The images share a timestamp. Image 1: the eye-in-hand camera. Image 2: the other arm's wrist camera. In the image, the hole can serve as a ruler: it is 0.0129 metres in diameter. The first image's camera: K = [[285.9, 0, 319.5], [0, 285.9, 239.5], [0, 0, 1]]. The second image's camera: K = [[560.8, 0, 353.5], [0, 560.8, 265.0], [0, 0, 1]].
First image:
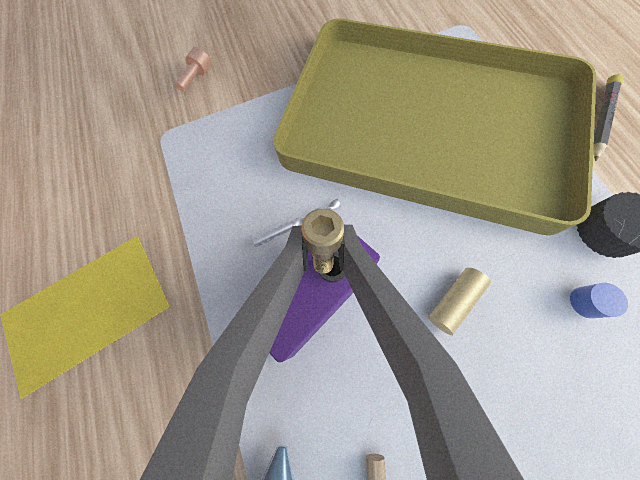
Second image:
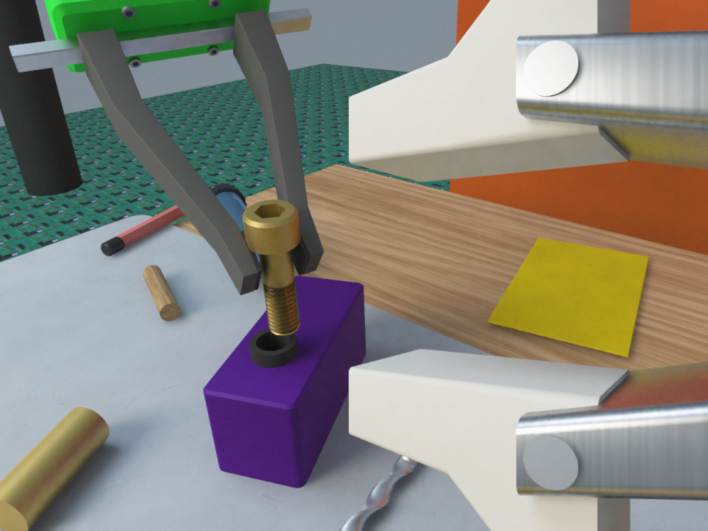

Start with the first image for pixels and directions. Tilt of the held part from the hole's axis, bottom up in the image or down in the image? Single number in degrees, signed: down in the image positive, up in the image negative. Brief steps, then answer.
Bottom at (323, 264)
50 mm back along its center line: (322, 225)
If it were straight, that would be at (317, 236)
The difference has a component of 11.0 px up in the image
At about 2.19 px/mm, that's 11.0 / 2.19 = 5.0 mm
Its rear end leans asin(5.0 / 50) = 6° that way, so its bottom points down in the image
So: 6
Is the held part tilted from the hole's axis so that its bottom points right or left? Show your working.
Bottom at (323, 264)
50 mm back along its center line: (322, 225)
If it were straight, that would be at (317, 236)
The difference has a component of 5.1 px right
At about 2.33 px/mm, that's 5.1 / 2.33 = 2.2 mm
Its rear end leans asin(2.2 / 50) = 3° that way, so its bottom points left
So: Left
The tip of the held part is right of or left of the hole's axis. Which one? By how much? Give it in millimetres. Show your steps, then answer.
Bottom at (323, 264), hole at (332, 265)
Gap along the axis ≈ 4.6 mm
Pushed straight in, it lands at (323, 266)
Its miss has a component of 9.0 px left
Scale that way ≈ 1.65 px/mm
Offset = 9.0 / 1.65 = 5.5 mm
So: 5.5 mm left
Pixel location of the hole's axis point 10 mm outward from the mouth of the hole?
(332, 261)
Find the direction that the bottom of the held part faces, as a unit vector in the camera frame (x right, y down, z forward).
[0.01, 0.41, 0.91]
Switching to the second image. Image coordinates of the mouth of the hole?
(272, 341)
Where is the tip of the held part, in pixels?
(284, 326)
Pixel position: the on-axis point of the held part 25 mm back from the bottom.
(277, 273)
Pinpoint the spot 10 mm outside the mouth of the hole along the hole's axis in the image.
(270, 319)
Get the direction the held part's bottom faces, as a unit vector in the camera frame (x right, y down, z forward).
[0.03, 0.83, 0.56]
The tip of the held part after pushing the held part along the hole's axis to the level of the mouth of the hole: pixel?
(285, 336)
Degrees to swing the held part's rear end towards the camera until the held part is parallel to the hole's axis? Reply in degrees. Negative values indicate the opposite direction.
-6
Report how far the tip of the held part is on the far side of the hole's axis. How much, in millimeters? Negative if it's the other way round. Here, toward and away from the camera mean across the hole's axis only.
1.8
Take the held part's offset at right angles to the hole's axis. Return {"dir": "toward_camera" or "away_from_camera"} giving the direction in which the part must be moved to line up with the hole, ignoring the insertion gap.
{"dir": "toward_camera"}
